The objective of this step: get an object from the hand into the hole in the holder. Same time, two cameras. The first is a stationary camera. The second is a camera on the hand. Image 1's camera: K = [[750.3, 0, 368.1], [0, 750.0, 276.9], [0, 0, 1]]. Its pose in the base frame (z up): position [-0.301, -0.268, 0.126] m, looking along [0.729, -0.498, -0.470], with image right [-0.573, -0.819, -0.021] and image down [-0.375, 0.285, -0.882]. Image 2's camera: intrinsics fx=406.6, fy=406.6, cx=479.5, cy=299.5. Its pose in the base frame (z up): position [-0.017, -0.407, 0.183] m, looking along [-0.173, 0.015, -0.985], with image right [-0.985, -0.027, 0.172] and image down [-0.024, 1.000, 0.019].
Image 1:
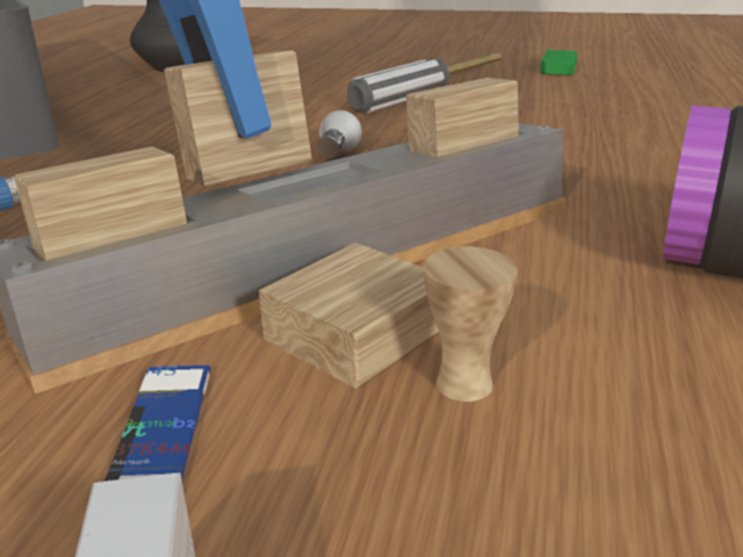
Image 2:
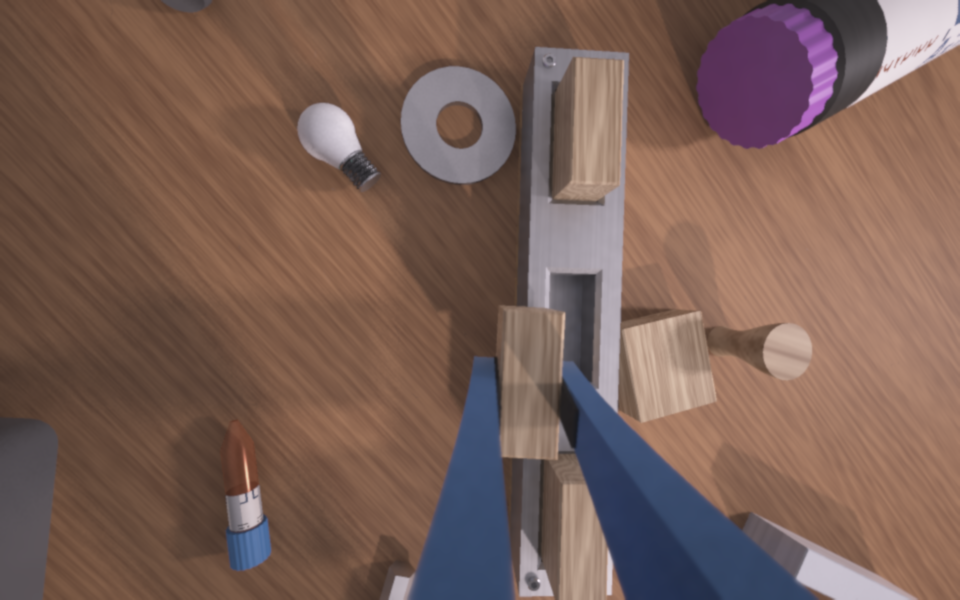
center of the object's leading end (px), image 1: [250, 171]
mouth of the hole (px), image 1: [311, 180]
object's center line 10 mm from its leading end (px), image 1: [245, 144]
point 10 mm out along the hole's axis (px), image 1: [308, 152]
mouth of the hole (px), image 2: [572, 328]
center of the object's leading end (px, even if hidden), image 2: [518, 361]
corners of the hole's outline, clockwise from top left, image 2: [550, 272], [597, 273], [594, 383], [547, 383]
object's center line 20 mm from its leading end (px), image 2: [523, 371]
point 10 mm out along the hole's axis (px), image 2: [580, 330]
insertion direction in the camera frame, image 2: [-0.06, -0.02, 1.00]
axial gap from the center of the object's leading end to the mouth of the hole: 0.27 cm
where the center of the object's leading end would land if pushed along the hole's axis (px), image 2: [517, 360]
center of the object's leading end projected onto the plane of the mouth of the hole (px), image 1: [251, 178]
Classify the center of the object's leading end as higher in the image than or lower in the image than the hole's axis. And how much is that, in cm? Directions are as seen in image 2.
1.26 cm lower
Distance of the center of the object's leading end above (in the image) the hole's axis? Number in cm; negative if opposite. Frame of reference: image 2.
-1.26
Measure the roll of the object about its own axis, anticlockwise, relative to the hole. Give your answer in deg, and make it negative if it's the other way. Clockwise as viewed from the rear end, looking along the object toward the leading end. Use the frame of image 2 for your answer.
-1
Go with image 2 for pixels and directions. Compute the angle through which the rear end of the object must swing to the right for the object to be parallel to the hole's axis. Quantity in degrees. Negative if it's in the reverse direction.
+4
